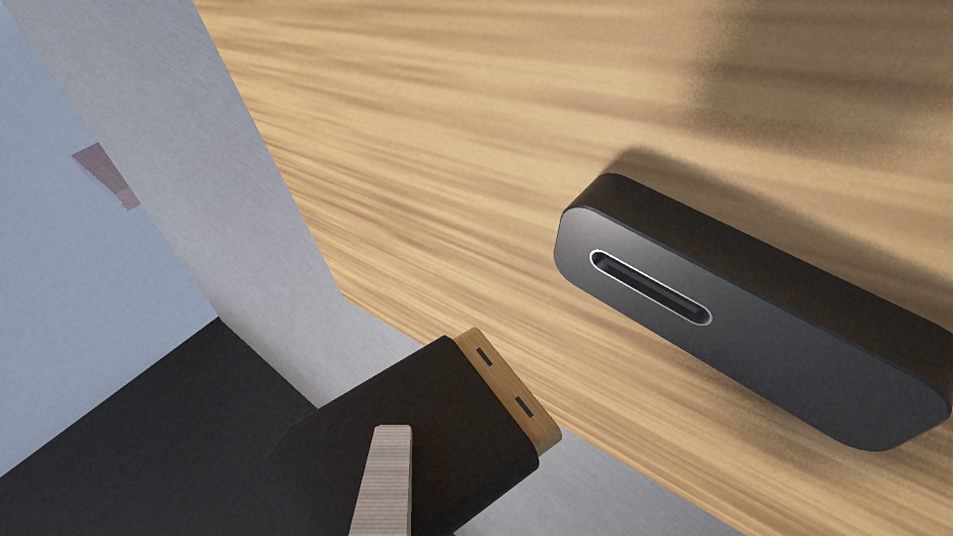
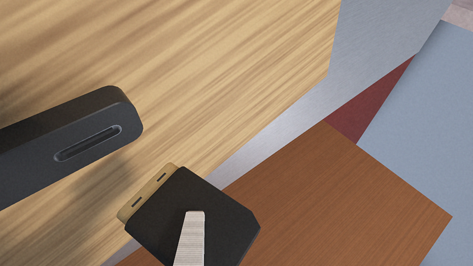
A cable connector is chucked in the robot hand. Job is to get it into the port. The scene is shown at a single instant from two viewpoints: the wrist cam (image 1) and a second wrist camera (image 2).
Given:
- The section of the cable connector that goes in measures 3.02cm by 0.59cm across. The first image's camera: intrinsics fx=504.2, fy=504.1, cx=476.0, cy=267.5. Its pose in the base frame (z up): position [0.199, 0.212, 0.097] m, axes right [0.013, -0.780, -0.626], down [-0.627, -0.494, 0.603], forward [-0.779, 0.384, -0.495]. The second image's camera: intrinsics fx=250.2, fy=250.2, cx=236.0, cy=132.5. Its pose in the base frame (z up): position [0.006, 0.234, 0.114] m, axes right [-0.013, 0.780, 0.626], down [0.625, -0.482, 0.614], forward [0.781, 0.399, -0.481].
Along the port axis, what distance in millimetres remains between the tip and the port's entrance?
39.0 mm

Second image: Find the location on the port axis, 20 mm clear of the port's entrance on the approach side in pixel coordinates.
(105, 171)

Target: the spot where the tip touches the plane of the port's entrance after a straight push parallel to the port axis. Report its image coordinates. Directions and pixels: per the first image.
(608, 266)

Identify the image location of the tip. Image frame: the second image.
(146, 188)

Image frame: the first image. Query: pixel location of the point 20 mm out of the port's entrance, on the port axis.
(605, 343)

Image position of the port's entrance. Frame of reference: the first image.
(647, 286)

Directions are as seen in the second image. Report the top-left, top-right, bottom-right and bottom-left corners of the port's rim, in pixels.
(52, 155), (117, 124), (121, 131), (59, 162)

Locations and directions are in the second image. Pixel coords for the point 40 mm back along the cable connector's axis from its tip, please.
(222, 246)

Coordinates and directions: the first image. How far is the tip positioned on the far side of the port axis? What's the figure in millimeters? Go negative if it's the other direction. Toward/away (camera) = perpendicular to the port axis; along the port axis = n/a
2.5

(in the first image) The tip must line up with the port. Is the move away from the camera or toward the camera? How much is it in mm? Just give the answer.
Toward, 2.5 mm

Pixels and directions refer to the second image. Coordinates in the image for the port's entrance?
(89, 142)

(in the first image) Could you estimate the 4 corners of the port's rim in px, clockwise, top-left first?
(595, 247), (713, 312), (703, 327), (590, 263)

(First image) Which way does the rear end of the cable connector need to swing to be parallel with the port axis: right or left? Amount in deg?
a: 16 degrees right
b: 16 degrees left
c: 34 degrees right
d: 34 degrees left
a

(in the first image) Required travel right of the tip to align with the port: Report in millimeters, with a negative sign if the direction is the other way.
10.2

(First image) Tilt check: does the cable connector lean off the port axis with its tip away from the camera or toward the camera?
Toward

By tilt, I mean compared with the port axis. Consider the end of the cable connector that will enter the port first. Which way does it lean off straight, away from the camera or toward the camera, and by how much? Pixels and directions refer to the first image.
Toward the camera, 4°

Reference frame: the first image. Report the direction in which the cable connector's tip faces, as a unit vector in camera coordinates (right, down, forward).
[0.82, -0.45, 0.36]

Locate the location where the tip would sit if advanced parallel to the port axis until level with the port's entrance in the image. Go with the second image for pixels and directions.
(110, 131)

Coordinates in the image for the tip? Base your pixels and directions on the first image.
(514, 379)

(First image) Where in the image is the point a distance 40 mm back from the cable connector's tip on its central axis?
(338, 497)

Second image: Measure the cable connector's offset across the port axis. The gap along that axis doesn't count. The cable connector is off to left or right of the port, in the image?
Right

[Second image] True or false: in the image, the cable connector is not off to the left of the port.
True
